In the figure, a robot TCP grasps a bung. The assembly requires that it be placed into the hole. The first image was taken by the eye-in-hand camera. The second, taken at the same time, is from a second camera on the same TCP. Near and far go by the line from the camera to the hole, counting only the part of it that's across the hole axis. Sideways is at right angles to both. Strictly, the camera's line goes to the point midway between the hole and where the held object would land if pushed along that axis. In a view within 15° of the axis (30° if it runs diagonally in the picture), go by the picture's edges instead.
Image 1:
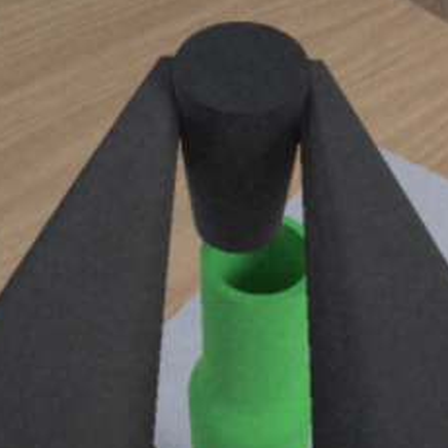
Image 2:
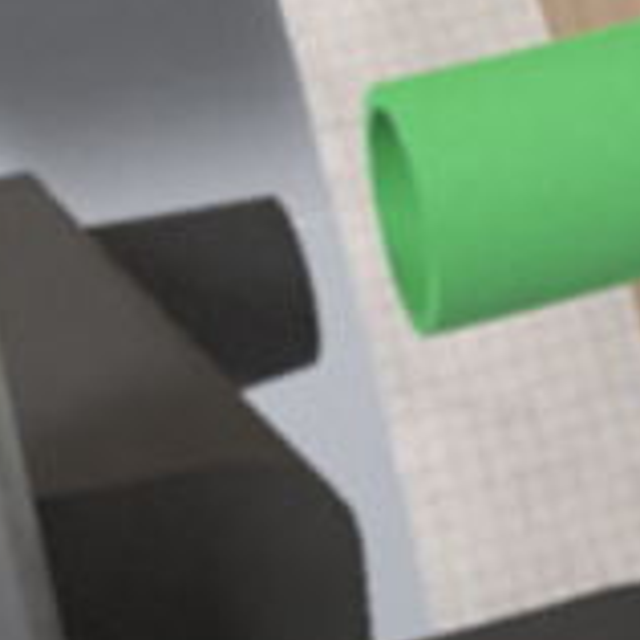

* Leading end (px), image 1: (237, 217)
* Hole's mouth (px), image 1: (260, 255)
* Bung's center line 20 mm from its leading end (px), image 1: (239, 140)
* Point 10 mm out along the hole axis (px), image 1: (262, 218)
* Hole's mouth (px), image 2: (398, 211)
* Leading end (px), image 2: (291, 280)
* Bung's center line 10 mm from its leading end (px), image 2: (179, 309)
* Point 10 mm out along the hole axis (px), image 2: (284, 236)
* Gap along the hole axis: 0.0099 m
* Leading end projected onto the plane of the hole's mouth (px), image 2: (402, 255)
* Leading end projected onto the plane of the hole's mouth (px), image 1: (237, 253)
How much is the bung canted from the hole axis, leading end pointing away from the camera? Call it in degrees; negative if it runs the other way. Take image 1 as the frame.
6
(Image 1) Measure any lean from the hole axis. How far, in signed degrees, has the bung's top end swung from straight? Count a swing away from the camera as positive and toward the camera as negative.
-6°
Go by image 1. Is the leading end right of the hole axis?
No
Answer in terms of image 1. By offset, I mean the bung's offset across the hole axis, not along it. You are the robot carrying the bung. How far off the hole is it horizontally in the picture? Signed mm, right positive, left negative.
-4.4 mm
